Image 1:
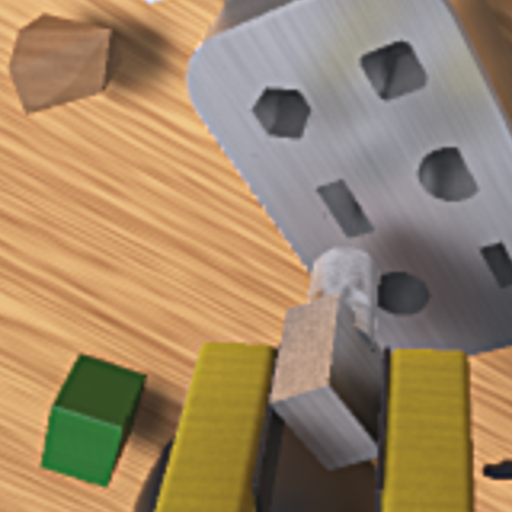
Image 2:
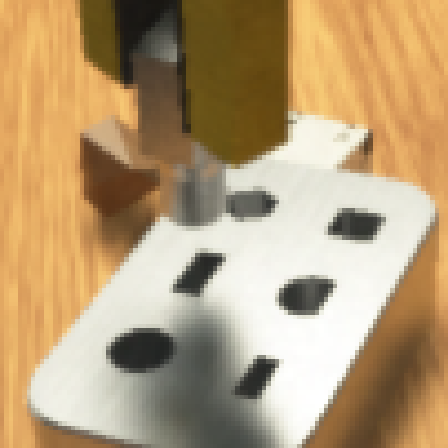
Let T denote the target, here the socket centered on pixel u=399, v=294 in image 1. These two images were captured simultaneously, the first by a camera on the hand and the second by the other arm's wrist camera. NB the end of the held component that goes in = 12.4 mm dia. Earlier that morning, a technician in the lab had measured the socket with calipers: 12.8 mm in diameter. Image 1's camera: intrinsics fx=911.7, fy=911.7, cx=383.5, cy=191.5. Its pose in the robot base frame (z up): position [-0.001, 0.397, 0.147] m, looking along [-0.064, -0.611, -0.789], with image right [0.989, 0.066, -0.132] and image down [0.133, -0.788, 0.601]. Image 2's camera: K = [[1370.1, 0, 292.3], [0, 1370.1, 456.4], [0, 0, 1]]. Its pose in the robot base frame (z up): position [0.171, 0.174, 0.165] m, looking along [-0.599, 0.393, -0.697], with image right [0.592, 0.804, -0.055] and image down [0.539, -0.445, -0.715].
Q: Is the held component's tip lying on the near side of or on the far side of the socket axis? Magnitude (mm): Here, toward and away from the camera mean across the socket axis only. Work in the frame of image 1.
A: Near side, 19.4 mm
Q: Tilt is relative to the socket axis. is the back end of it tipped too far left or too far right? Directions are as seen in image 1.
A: right
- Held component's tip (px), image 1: (346, 271)
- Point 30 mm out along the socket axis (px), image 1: (381, 403)
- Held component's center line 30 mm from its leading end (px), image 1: (331, 396)
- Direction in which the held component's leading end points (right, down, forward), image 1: [0.04, -0.60, 0.80]
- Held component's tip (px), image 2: (194, 208)
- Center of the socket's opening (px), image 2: (141, 349)
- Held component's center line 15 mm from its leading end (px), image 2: (190, 140)
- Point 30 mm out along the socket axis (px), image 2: (118, 212)
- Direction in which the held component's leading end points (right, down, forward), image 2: [0.00, 0.67, 0.74]
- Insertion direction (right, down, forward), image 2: [0.05, 0.71, 0.70]
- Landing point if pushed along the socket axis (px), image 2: (203, 281)
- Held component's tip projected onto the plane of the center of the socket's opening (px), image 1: (360, 214)
